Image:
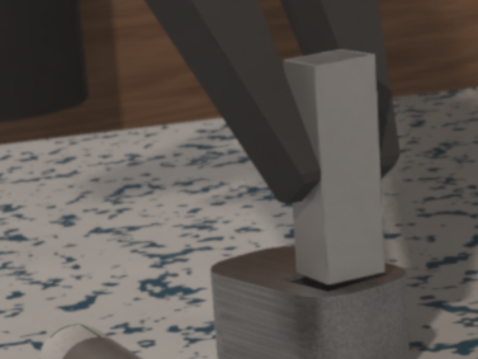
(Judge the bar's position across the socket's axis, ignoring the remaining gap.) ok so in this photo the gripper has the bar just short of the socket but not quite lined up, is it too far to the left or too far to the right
too far to the right
